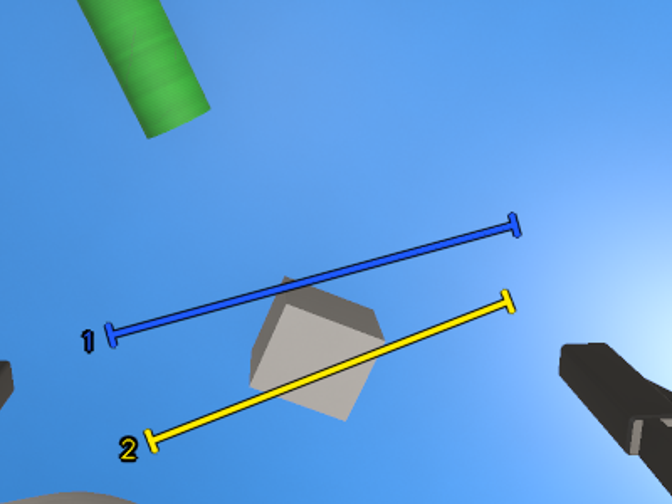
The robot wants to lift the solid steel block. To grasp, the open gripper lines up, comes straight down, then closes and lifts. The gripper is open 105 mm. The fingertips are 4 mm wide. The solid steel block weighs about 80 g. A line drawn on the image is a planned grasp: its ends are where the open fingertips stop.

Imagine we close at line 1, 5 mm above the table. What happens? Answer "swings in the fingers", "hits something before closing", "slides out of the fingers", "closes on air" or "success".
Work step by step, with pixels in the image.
Open fingertips: (110, 335) and (514, 225)
Way in: clear.
The fingers overlap it by 13 mm from their tips.
They meet a corner or a slope.
That's too steep for friction to hold.
Answer: slides out of the fingers
